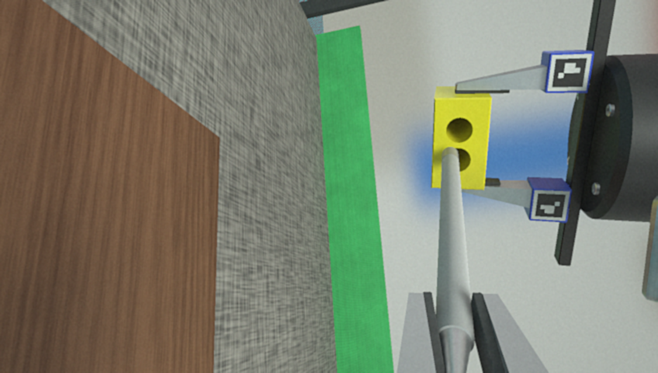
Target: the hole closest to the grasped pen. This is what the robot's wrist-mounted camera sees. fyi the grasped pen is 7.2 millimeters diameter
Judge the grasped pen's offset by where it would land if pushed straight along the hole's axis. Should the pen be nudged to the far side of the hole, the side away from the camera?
Yes

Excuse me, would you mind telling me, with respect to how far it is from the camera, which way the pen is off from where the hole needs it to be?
Too near the camera

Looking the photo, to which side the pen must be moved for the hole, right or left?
Right

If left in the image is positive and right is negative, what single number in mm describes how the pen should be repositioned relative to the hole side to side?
-3.3 mm

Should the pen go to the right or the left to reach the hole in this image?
The right
